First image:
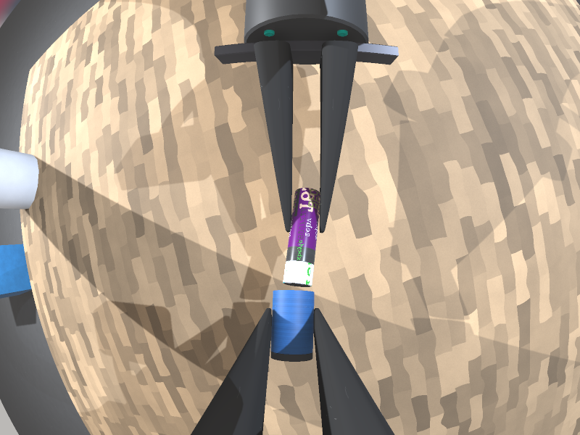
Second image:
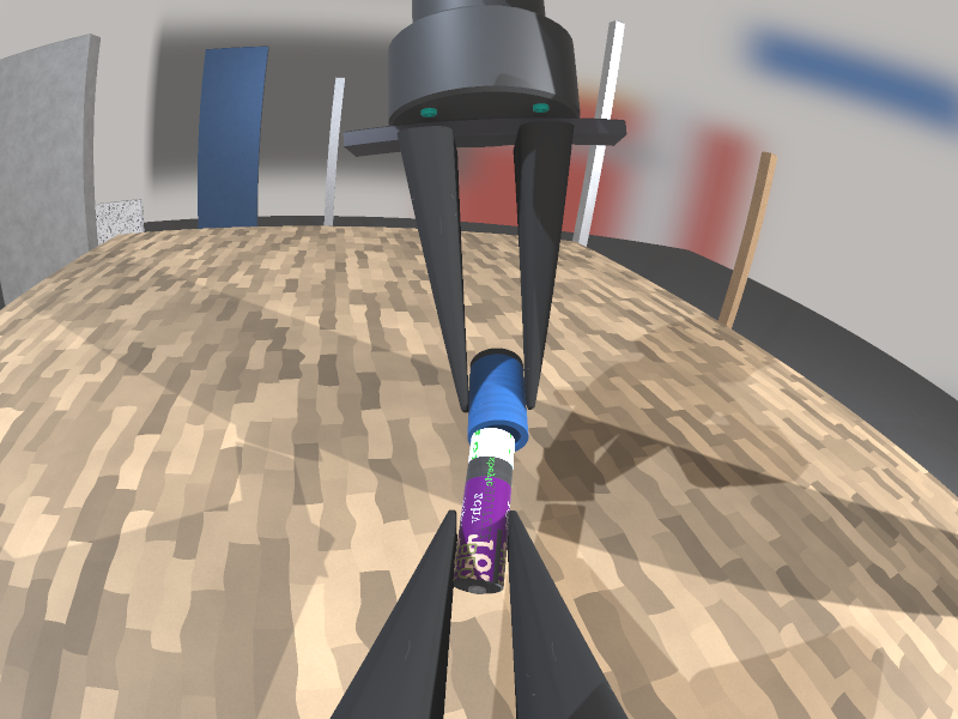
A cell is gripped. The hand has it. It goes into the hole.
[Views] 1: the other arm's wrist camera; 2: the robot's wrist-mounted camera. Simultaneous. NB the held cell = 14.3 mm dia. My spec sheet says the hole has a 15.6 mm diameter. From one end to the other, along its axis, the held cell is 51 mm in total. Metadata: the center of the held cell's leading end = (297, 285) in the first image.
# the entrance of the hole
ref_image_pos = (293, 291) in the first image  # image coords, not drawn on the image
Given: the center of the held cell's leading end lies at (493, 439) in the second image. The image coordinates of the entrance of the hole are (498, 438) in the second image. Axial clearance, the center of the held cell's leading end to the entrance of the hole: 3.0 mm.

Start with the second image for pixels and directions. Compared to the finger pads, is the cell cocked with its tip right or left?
right
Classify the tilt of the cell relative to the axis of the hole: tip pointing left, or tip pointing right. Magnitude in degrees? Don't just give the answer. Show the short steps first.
Tip at (493, 439)
50 mm back along its center line: (477, 587)
If it were straight, that would be at (494, 587)
The difference has a component of 17.0 px left
At about 3.68 px/mm, that's 17.0 / 3.68 = 4.6 mm
Its rear end leans asin(4.6 / 50) = 5° that way, so its tip points right
Answer: right, 5°
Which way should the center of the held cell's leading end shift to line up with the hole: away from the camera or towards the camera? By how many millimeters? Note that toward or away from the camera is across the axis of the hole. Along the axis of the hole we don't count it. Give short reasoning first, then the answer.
The second image: tip at (493, 439), hole at (498, 438)
The first image: tip at (297, 285), hole at (293, 291)
Let g be the gap along the axis, d the offset away from the second image's camera, and s the offset to the right in the second image
s ≈ -1.7 mm
In the second image it looks 0.4 mm out along the axis: 0.82 g + 0.58 d = 0.4
In the first image it looks 3.3 mm out along the axis: 1.0 g - 0.07 d = 3.3
Solving: g = 3.0 mm, d = -3.6 mm
Answer: away, 3.6 mm
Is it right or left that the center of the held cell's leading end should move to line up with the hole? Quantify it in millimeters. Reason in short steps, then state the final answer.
Tip at (493, 439), hole at (498, 438)
Gap along the axis ≈ 3.0 mm
Pushed straight in, it lands at (493, 432)
Its miss has a component of 5.0 px left
Scale that way ≈ 2.97 px/mm
Offset = 5.0 / 2.97 = 1.7 mm
Answer: right, 1.7 mm
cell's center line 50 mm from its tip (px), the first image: (308, 193)
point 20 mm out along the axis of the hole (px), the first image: (294, 253)
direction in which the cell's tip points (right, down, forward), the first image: [-0.12, 0.93, -0.33]
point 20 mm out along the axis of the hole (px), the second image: (499, 490)
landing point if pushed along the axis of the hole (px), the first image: (297, 291)
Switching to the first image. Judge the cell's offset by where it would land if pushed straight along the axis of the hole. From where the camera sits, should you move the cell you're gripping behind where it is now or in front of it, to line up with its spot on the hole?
Behind
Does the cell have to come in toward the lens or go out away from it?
out
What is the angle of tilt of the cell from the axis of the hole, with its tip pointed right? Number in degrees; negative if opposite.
-5
